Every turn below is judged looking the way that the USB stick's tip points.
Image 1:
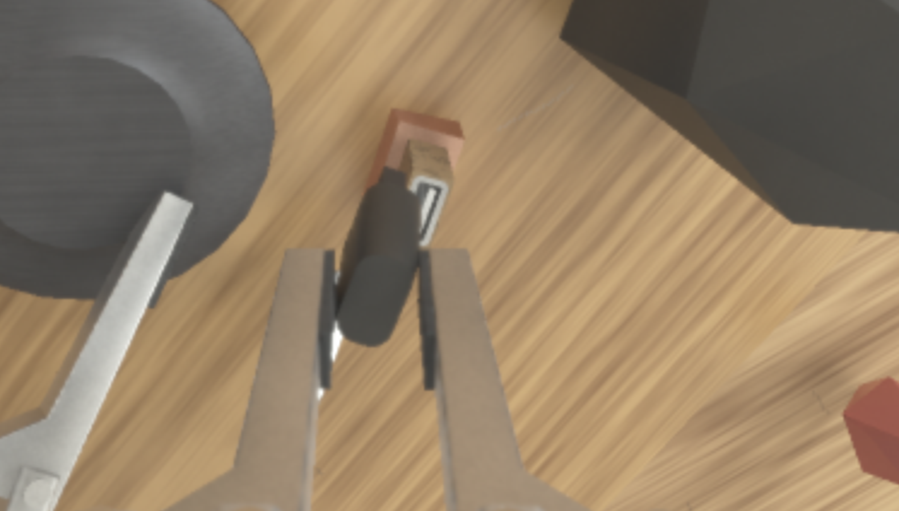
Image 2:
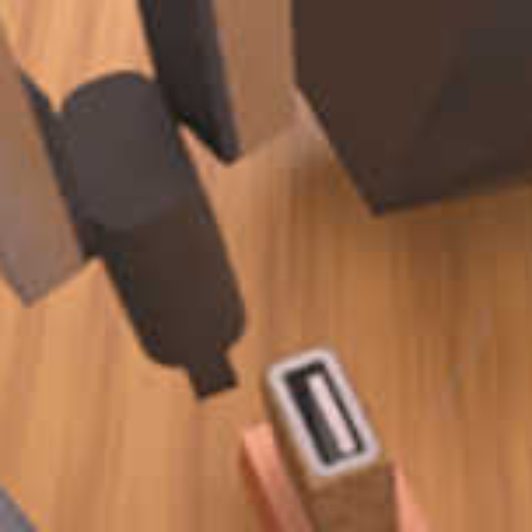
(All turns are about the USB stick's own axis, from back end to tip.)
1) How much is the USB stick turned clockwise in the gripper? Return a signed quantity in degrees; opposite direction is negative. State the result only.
20
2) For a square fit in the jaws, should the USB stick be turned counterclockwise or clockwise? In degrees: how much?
20 deg counterclockwise
